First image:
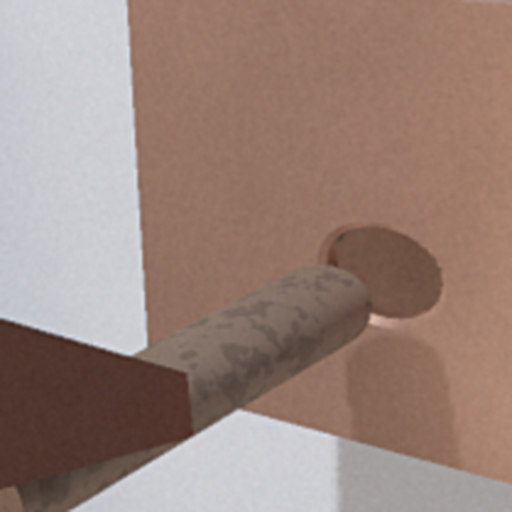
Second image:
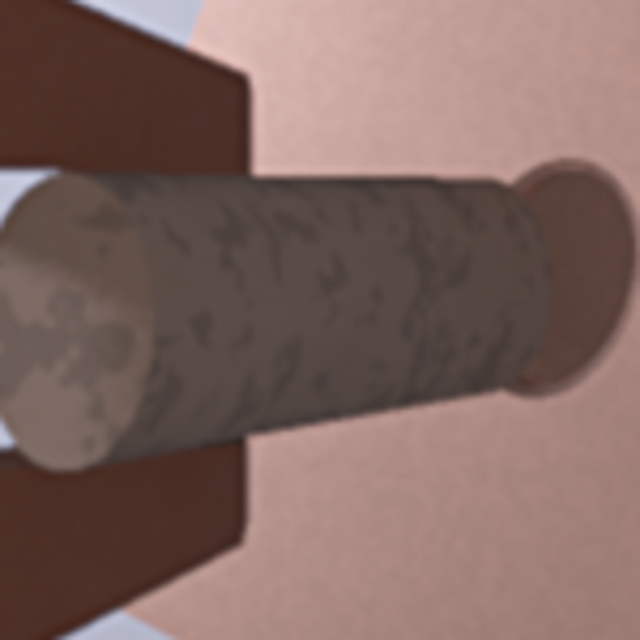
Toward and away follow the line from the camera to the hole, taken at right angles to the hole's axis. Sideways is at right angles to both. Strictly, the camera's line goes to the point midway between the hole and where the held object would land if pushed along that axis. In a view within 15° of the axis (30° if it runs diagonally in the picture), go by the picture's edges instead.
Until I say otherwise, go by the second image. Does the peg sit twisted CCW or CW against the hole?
It sits twisted 21° CCW.
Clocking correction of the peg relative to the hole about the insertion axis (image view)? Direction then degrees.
CW 21 deg
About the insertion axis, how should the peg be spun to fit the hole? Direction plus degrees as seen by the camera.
CW 21°
